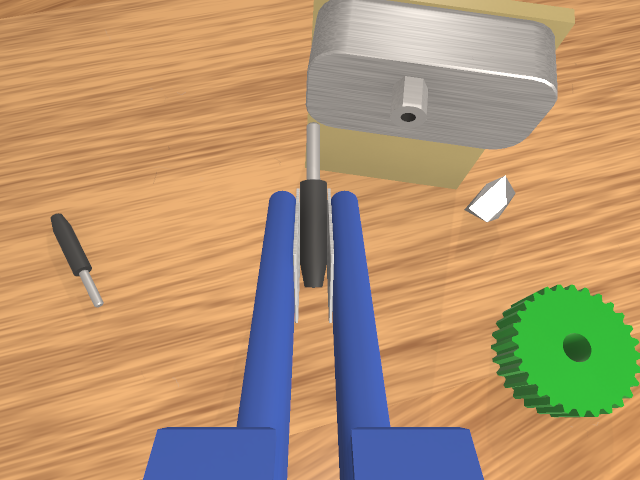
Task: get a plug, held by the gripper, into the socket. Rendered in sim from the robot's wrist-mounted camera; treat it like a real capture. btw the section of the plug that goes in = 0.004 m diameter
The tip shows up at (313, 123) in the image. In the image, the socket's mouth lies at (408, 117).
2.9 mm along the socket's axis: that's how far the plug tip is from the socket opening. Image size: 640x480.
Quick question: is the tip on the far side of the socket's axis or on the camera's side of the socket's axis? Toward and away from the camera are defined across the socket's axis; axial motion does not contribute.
far side

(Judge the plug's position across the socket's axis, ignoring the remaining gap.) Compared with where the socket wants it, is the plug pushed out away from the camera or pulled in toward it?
Pushed out

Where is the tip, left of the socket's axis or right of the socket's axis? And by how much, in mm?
left, 27 mm

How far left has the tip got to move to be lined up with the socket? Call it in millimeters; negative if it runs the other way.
-27

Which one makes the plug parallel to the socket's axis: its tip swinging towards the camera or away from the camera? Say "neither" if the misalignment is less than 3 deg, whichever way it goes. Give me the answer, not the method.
away

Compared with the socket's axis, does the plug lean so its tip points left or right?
left

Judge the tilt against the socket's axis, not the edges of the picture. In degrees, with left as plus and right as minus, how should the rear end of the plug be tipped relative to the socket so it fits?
+7°
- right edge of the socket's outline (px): (415, 118)
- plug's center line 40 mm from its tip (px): (313, 257)
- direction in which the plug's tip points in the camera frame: [0.00, -0.99, 0.13]
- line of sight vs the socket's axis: 54 deg
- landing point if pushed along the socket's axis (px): (314, 115)
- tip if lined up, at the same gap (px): (407, 125)
